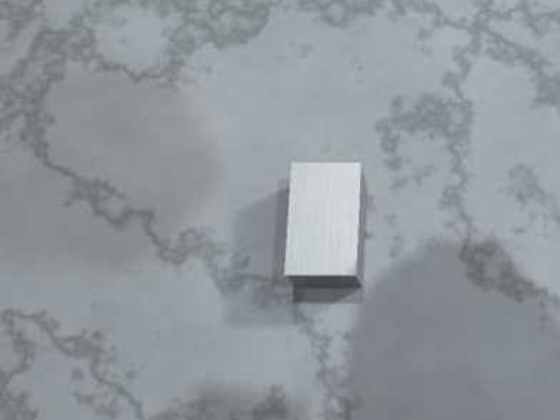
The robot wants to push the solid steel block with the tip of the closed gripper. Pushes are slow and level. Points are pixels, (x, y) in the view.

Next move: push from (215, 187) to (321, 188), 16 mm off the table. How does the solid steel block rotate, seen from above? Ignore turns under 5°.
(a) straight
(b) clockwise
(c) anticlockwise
b
